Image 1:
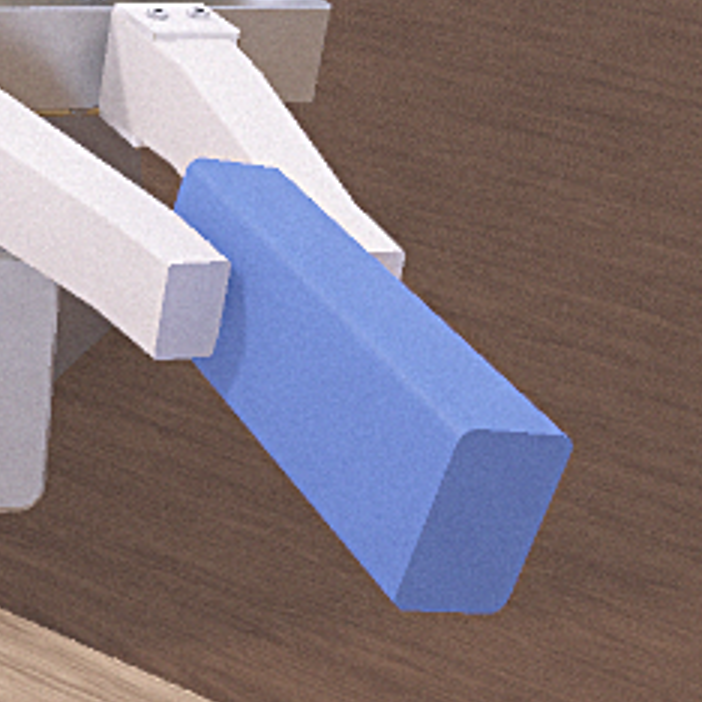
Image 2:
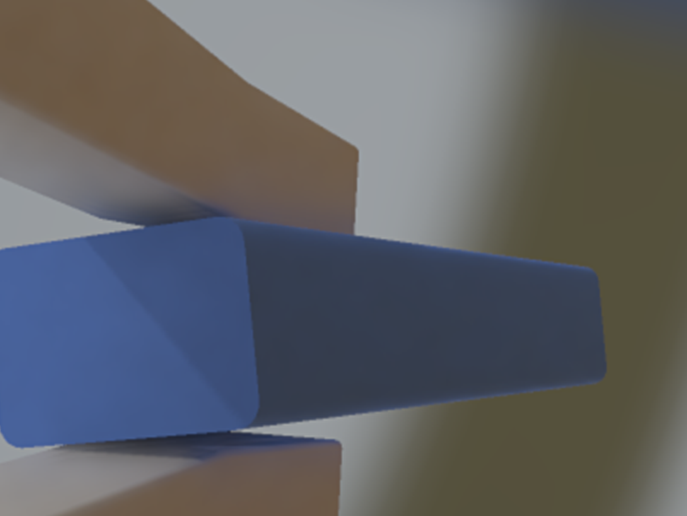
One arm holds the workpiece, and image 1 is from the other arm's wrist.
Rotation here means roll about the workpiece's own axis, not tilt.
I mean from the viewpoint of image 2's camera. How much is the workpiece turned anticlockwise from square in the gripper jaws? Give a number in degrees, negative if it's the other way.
8
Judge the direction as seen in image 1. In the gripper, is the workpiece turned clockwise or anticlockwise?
clockwise
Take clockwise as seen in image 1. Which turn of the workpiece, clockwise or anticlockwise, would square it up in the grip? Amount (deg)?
8 degrees anticlockwise
